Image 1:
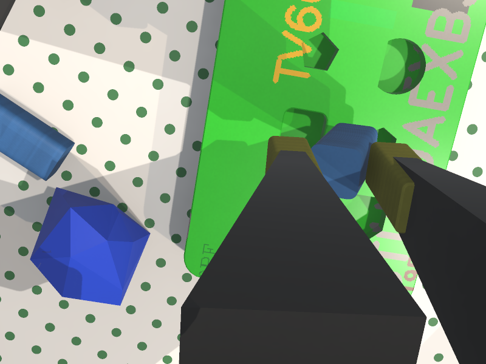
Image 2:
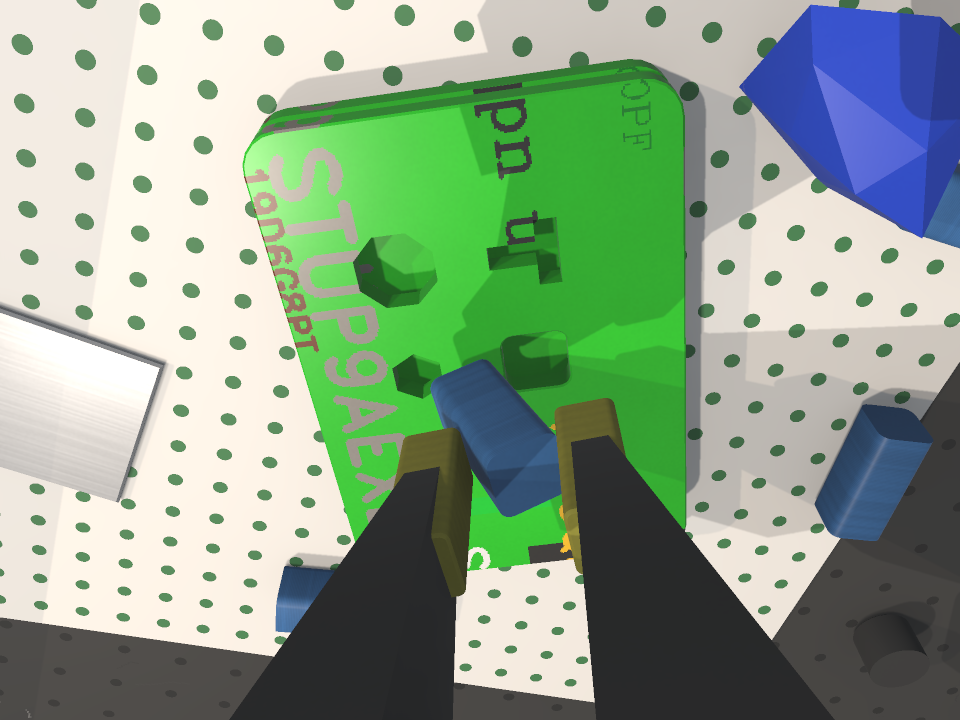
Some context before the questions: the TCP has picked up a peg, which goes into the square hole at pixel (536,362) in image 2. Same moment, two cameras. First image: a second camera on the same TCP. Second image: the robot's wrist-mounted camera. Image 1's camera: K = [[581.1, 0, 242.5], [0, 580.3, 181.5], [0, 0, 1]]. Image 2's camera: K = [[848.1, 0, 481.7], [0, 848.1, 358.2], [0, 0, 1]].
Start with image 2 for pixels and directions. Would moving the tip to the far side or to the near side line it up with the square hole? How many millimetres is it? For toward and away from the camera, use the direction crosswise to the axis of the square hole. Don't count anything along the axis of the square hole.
0.7 mm to the near side
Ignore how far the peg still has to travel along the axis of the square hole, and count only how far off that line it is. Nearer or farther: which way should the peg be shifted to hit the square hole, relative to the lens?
Nearer
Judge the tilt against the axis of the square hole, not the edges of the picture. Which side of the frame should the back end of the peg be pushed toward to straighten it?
Left
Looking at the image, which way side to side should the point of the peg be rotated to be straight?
Right
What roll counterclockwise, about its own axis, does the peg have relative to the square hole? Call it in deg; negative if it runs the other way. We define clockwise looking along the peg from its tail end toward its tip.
6
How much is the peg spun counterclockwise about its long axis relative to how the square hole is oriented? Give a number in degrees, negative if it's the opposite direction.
6
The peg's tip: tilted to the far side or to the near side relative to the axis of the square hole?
Far side
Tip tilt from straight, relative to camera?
6° away from the camera.
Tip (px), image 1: (353, 146)
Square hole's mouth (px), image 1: (302, 131)
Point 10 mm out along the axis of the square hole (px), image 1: (306, 137)
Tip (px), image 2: (467, 396)
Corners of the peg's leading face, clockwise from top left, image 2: (427, 381), (489, 355), (505, 409), (445, 435)
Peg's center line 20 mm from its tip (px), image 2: (504, 444)
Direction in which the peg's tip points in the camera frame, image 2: [-0.35, -0.40, 0.85]
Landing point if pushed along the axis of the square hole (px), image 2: (466, 369)
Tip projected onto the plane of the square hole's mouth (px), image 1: (347, 140)
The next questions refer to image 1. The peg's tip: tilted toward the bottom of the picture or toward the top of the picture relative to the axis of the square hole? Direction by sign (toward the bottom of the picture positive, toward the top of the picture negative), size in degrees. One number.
-1
